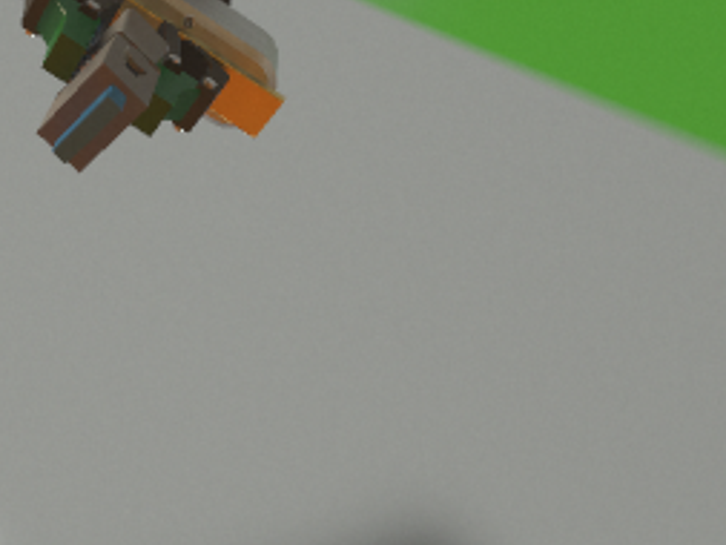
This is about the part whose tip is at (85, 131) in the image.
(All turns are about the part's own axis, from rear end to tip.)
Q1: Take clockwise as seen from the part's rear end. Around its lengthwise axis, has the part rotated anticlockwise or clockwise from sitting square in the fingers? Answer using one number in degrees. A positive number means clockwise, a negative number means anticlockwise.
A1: -12
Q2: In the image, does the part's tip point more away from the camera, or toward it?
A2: Toward
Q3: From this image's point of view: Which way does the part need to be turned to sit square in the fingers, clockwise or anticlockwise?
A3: Anticlockwise
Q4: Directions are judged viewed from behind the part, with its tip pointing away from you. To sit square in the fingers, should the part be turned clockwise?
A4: Yes
